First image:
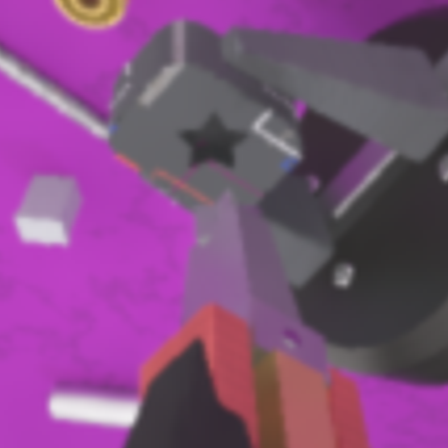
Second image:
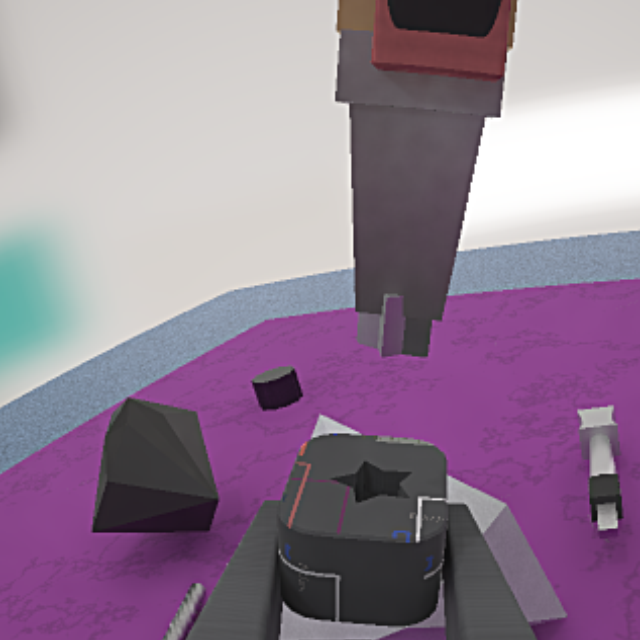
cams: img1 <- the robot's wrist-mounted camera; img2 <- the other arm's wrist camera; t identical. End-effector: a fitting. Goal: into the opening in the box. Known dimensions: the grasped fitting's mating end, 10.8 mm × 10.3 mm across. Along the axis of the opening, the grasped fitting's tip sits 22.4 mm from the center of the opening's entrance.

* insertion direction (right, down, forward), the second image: [-0.03, 0.87, 0.48]
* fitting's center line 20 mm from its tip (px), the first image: x=233, y=296
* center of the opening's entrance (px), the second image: x=374, y=482
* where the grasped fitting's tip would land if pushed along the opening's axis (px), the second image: x=388, y=483
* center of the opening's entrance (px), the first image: x=212, y=143
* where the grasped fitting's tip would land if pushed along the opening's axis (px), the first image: x=221, y=135
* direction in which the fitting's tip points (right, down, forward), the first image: [-0.02, -0.46, 0.89]
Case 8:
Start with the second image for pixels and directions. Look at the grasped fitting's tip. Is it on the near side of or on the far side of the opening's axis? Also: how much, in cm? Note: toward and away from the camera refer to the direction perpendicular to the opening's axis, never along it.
near side, 0.04 cm
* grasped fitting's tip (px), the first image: x=226, y=215
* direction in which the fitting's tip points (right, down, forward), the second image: [-0.08, 0.88, 0.48]
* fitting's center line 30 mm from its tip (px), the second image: x=416, y=134
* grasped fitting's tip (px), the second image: x=395, y=347
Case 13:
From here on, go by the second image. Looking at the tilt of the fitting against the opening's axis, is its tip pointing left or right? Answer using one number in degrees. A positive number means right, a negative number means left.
-2.5
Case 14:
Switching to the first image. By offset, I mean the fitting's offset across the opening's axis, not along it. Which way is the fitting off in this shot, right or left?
It's off to the right.
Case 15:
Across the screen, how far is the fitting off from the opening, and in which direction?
1.6 mm to the right
